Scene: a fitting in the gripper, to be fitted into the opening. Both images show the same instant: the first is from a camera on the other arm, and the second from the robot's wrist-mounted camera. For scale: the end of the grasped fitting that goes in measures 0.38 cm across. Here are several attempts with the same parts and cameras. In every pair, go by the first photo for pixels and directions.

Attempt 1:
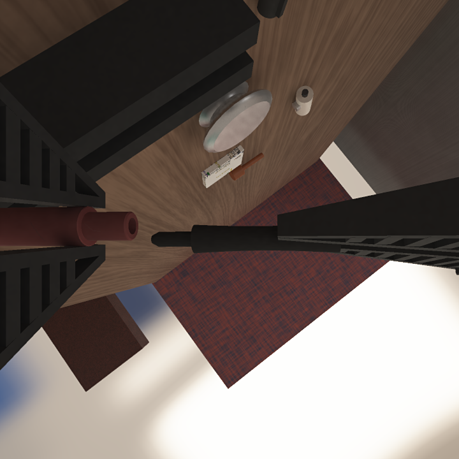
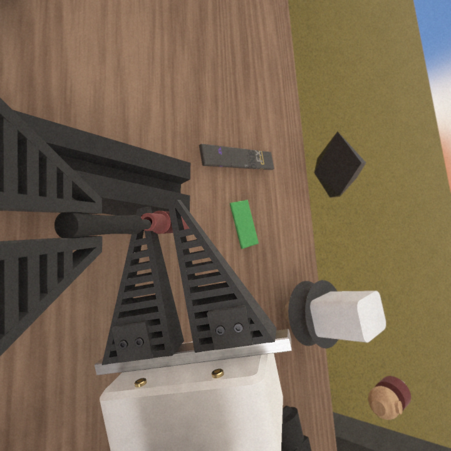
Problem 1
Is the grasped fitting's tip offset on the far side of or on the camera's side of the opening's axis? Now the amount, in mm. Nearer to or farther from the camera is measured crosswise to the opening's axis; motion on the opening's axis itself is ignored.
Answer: Camera's side, 1.7 mm

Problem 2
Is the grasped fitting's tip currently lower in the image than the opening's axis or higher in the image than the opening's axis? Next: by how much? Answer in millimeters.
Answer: Lower, 3.4 mm

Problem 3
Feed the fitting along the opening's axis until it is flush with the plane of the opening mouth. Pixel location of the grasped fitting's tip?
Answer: (129, 239)

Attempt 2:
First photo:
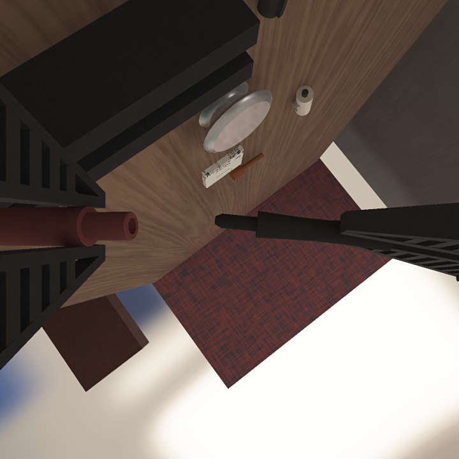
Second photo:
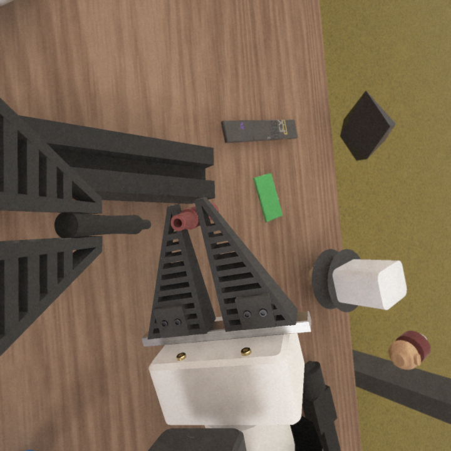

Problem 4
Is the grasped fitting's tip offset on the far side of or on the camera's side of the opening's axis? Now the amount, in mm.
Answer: Far side, 3.3 mm

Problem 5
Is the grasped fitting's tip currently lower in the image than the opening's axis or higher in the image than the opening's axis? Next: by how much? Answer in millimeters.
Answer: Higher, 1.4 mm

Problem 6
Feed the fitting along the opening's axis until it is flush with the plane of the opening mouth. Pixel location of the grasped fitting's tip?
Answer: (138, 220)

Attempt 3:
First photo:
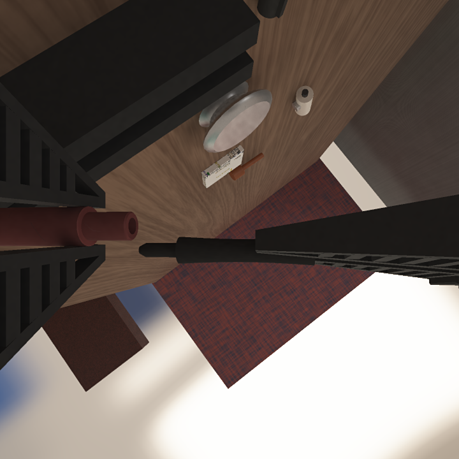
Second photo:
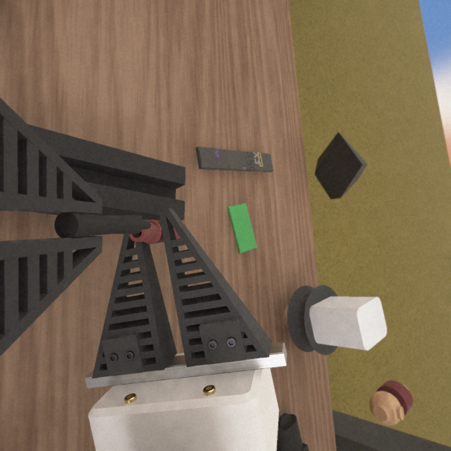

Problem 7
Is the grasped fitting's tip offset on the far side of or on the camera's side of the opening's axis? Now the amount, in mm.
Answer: Far side, 2.3 mm

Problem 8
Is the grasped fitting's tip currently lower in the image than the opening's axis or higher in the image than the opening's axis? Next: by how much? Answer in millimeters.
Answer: Lower, 6.3 mm

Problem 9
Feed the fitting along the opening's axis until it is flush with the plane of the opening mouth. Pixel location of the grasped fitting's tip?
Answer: (136, 249)

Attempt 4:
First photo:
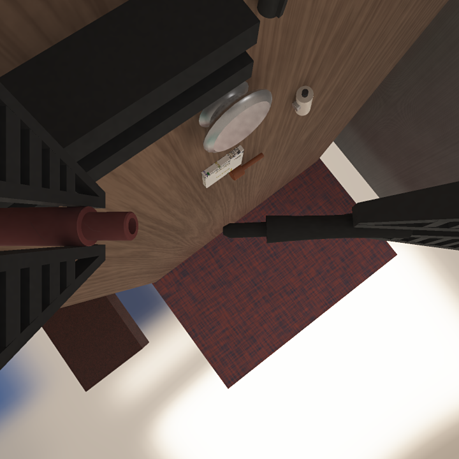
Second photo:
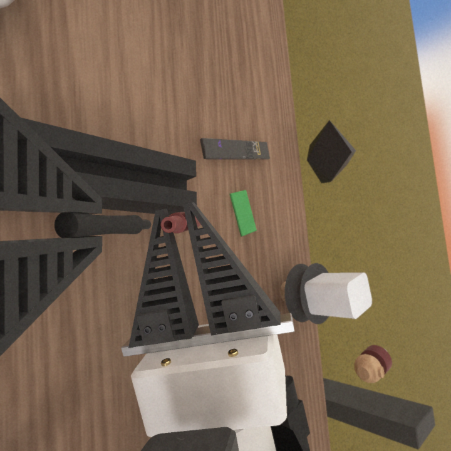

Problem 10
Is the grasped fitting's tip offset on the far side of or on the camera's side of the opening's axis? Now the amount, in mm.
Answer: Far side, 1.8 mm

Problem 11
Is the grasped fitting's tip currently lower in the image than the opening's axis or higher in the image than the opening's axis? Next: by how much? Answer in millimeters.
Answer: Lower, 1.4 mm

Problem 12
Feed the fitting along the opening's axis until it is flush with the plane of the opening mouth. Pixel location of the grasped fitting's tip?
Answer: (135, 231)

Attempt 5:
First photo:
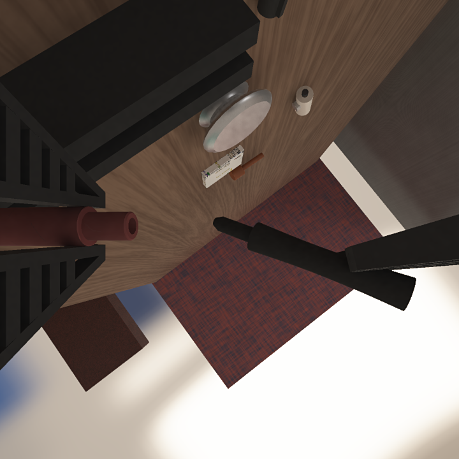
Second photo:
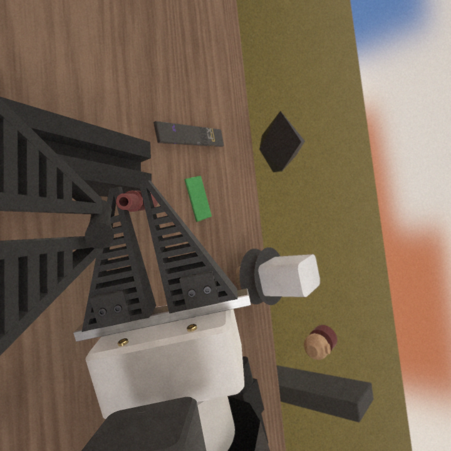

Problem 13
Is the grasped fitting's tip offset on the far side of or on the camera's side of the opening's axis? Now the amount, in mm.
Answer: Camera's side, 0.2 mm

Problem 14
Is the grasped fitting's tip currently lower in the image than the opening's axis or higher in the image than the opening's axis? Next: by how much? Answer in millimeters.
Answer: Higher, 1.0 mm

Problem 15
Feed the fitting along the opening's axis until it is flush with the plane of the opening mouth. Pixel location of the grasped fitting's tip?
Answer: (131, 222)

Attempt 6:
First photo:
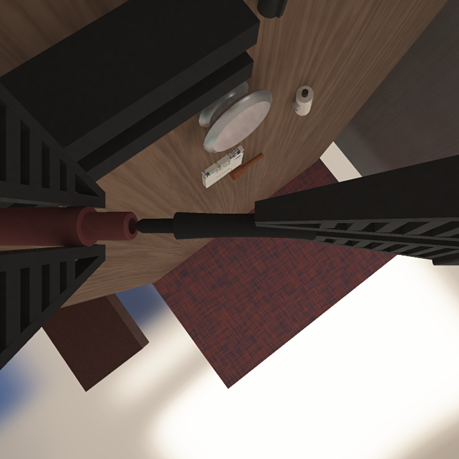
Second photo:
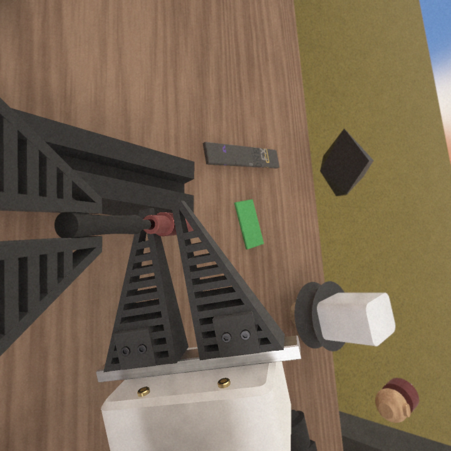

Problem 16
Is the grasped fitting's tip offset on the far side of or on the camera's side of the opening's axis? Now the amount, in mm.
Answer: 0.0 mm

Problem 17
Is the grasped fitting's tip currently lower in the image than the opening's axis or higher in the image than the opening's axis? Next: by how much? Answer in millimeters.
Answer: 0.0 mm

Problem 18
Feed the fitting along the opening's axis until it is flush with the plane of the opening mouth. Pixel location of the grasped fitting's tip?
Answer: (132, 226)
